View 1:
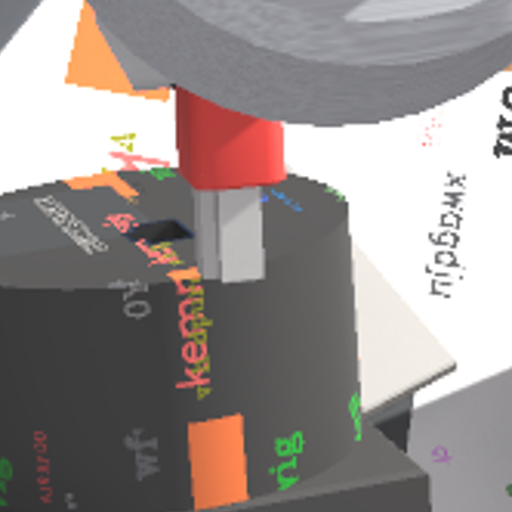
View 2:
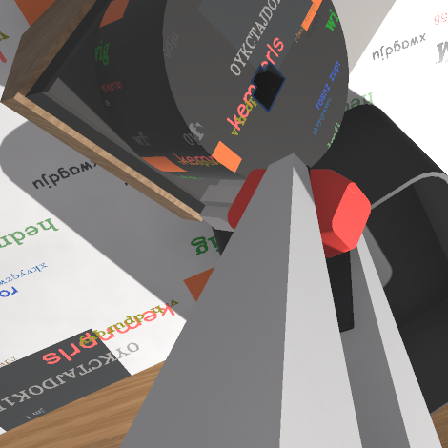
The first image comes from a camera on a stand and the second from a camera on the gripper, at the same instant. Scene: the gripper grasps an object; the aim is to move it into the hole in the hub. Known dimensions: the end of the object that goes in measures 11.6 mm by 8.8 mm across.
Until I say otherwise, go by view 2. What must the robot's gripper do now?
Swing the object's rear end 3° to the near side, pivoting on its leading end. Turn it 5° counterclockwise, as seen from its rear end. Shift the object 32.6 mm toward the top of the picture and 23.8 mm to the far side. Then slide it straight in.
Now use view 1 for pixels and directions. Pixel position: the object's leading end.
[235, 272]
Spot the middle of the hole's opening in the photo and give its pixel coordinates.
[162, 231]
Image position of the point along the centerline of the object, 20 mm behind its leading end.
[229, 145]
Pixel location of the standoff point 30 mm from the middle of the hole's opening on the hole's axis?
[147, 55]
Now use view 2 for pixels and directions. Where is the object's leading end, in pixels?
[217, 204]
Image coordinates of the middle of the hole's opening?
[269, 87]
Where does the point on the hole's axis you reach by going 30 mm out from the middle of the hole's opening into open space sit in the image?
[345, 75]
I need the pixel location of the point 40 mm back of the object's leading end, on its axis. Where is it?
[334, 214]
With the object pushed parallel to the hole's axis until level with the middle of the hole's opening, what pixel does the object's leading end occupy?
[210, 203]
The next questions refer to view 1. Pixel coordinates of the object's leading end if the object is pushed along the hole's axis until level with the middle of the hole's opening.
[236, 291]
